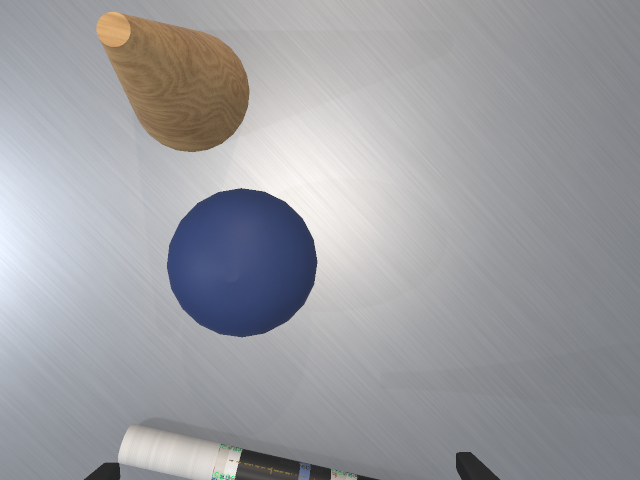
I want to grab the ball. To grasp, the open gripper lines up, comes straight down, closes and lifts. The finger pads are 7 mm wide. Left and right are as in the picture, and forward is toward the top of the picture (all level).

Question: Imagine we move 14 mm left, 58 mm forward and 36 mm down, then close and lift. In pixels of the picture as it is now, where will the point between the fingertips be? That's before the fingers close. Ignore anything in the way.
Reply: (255, 260)

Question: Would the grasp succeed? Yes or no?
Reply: Yes

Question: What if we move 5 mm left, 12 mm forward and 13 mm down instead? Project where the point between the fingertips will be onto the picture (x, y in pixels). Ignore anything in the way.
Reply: (274, 407)

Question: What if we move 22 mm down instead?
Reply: (291, 430)

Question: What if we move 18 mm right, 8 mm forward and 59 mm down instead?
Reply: (337, 368)

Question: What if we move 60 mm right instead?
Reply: (485, 464)

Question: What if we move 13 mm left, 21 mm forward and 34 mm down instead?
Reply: (256, 361)
